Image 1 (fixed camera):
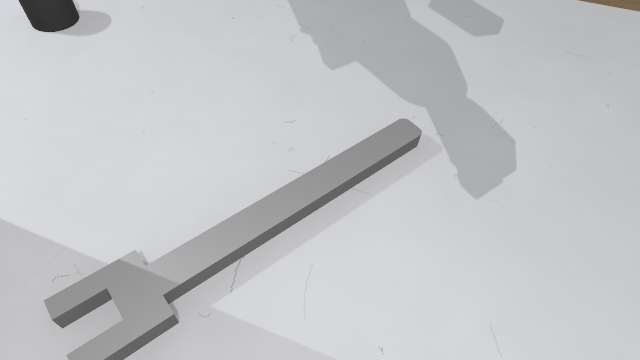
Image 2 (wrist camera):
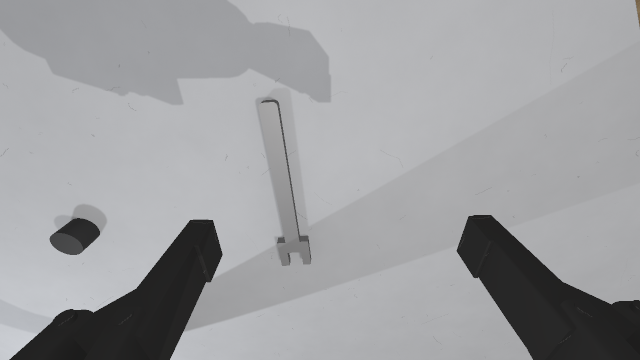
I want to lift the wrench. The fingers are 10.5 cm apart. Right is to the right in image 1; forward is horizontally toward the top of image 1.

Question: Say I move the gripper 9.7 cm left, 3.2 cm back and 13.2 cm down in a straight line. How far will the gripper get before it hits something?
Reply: All the way
